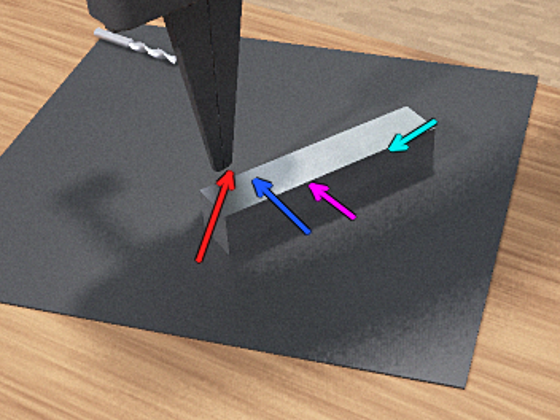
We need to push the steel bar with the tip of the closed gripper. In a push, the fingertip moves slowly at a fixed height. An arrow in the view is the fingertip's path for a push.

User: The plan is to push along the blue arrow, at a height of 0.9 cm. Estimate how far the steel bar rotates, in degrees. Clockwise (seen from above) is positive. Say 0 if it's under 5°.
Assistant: 31
